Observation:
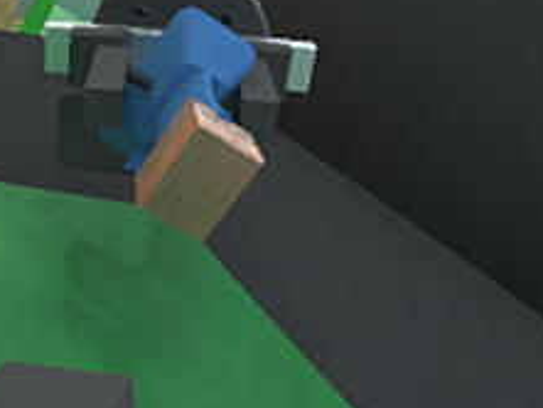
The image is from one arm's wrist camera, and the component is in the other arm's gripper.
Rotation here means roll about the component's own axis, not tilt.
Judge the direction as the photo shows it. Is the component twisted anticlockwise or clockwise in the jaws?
clockwise

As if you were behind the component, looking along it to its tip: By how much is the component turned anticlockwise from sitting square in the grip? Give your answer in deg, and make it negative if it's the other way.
29

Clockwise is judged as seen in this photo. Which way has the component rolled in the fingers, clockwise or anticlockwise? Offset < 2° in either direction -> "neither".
clockwise
